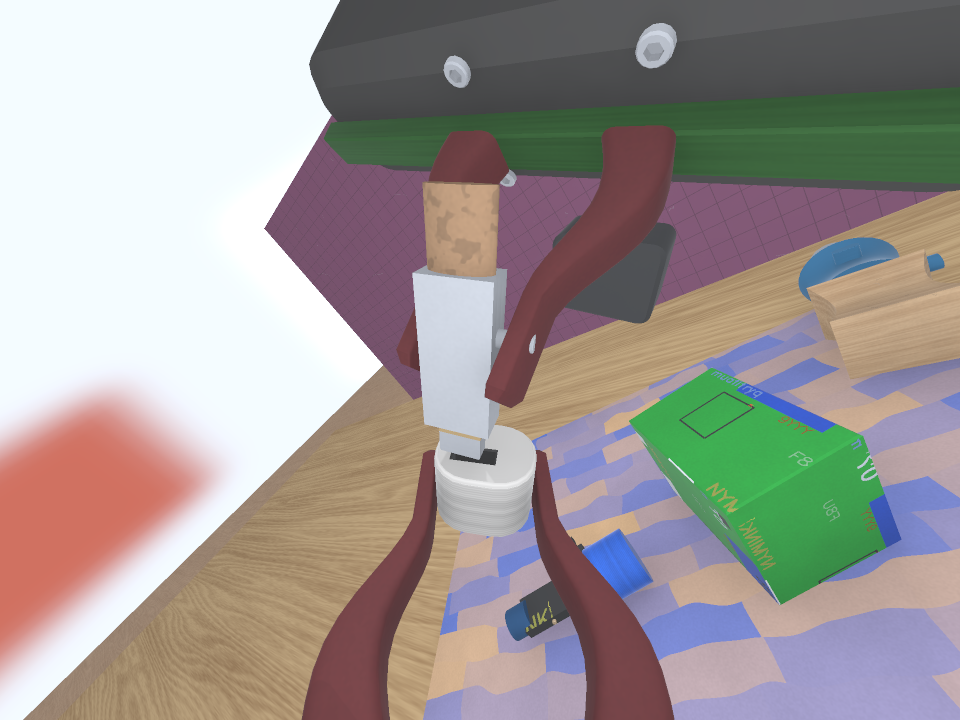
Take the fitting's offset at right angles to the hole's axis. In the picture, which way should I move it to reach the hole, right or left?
right
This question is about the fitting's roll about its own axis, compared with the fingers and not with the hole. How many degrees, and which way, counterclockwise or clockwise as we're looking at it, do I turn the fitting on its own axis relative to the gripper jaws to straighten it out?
15 degrees clockwise
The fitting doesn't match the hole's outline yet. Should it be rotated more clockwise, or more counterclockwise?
It should be rotated more counterclockwise.
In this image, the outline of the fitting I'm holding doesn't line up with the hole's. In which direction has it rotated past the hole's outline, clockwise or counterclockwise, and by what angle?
Clockwise, 9°.
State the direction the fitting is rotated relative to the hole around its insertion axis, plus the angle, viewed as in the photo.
clockwise, 9°
